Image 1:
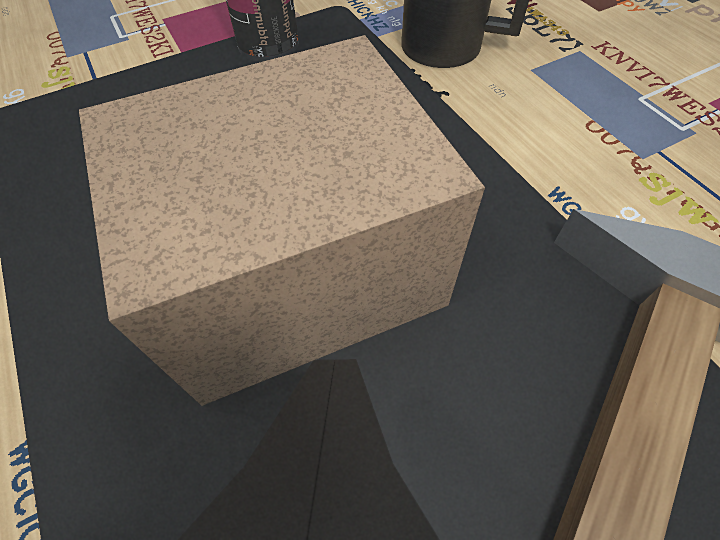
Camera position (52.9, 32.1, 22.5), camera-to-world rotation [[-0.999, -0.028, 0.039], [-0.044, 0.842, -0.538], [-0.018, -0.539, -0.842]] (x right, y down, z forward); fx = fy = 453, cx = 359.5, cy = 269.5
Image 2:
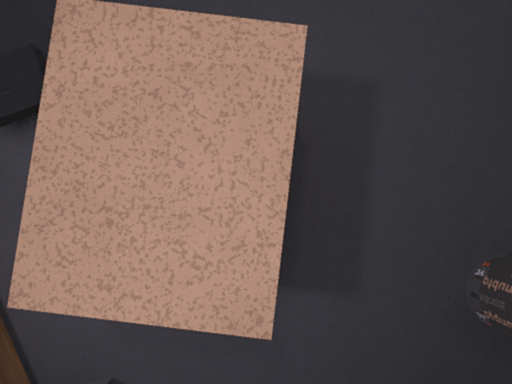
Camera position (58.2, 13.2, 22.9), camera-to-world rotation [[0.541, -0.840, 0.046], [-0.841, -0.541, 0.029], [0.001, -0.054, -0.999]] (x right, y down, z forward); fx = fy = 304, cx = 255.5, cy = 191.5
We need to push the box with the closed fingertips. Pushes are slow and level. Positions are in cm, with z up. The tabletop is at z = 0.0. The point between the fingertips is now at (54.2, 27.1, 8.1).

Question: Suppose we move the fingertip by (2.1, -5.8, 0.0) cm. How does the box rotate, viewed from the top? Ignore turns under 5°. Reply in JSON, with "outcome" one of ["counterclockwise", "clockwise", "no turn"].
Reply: {"outcome": "no turn"}

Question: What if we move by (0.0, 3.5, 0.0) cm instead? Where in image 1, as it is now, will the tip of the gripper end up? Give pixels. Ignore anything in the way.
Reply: (326, 496)

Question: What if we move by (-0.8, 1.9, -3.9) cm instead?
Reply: (360, 462)
